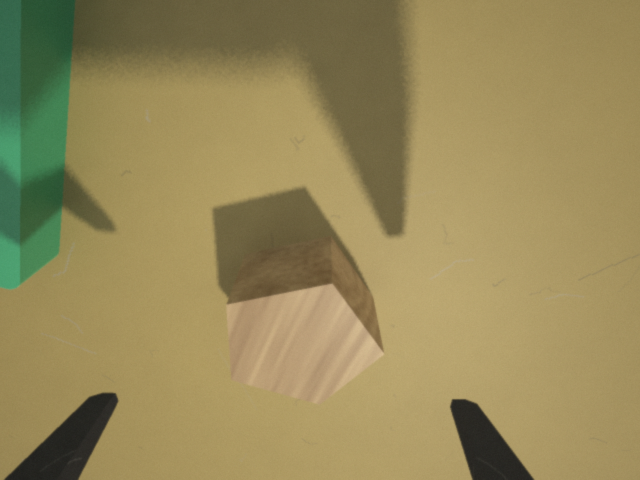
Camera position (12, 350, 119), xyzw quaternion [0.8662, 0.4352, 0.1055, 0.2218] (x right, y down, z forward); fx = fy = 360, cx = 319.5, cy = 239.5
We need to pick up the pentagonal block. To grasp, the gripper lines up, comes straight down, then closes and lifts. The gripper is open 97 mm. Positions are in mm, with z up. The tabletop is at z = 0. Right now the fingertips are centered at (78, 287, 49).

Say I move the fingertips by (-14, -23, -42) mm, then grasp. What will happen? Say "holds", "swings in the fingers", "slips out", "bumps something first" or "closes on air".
bumps something first
